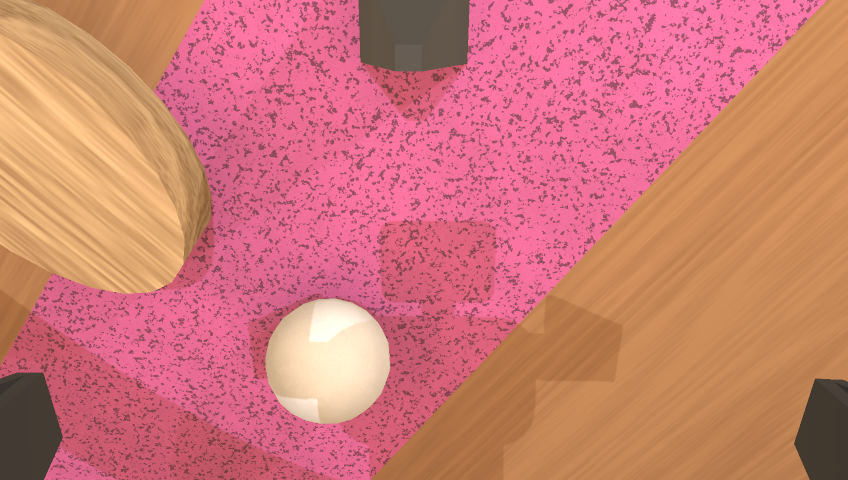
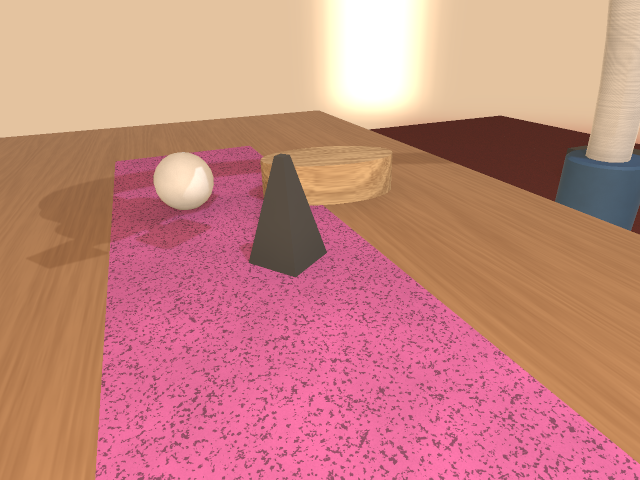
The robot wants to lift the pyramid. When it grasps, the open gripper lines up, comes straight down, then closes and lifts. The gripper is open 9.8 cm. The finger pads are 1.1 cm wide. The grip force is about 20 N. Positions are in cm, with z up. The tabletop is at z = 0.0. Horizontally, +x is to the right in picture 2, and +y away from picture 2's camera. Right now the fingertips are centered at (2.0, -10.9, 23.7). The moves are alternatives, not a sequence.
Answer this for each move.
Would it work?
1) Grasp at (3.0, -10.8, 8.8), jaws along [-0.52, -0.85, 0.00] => No.
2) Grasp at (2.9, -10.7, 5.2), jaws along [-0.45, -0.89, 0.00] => Yes.
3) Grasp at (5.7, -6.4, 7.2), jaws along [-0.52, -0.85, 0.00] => No.
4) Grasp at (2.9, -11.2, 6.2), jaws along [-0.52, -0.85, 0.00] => Yes.
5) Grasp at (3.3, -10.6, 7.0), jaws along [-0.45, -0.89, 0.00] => Yes.
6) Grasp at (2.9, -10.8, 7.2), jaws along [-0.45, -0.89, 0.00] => Yes.
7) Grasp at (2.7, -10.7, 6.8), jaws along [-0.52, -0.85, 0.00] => Yes.
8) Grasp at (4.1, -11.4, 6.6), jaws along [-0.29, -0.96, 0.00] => No.
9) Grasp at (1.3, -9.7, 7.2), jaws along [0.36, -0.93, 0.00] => No.
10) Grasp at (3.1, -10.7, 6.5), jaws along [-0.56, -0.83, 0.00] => Yes.
